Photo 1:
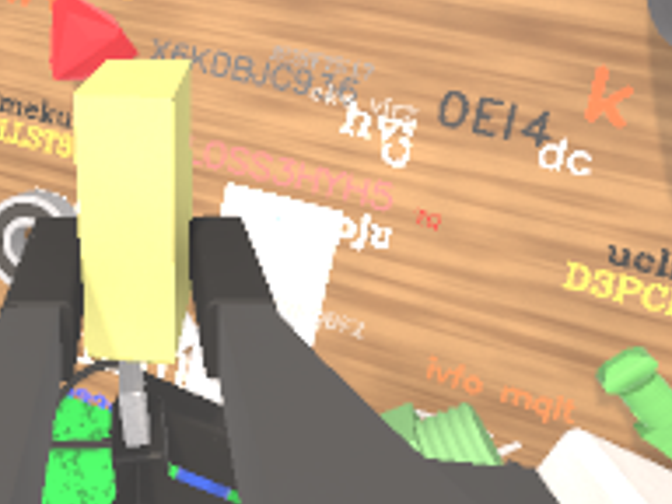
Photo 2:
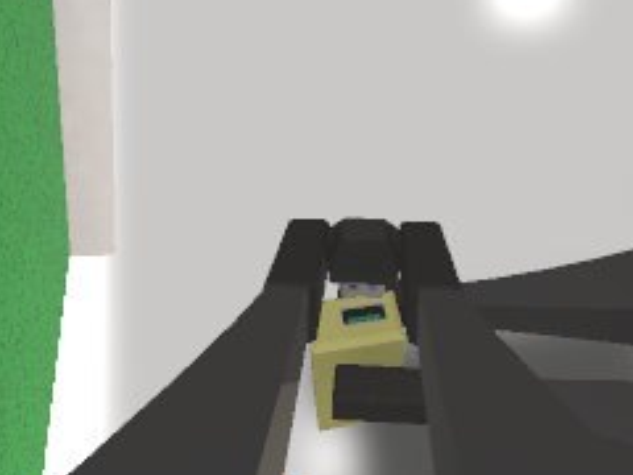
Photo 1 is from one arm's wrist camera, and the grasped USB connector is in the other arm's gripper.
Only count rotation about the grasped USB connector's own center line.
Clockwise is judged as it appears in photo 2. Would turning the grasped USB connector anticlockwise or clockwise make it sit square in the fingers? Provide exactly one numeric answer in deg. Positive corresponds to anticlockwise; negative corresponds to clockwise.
0
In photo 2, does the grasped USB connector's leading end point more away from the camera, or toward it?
Away
